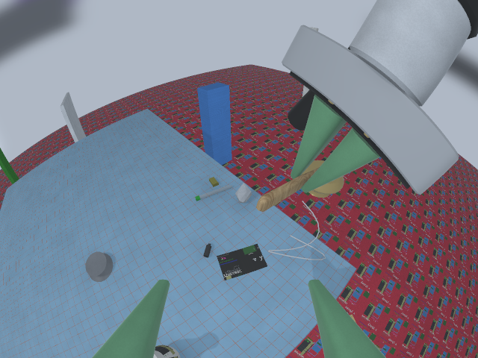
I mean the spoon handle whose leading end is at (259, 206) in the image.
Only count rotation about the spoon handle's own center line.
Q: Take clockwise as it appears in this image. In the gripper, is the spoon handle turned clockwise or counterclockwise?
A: Counterclockwise

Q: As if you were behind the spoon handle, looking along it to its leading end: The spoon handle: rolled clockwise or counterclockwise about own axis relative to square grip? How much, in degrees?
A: Clockwise, 17.6 deg
